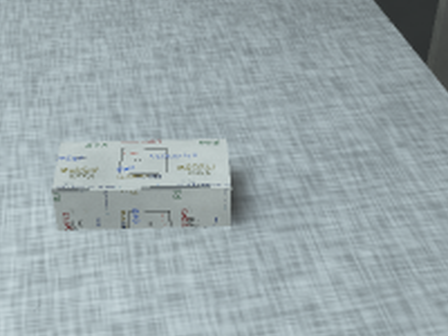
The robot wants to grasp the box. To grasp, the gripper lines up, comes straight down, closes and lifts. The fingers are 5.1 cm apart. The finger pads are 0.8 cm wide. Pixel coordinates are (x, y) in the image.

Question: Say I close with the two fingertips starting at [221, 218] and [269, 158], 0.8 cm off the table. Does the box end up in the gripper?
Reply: No.
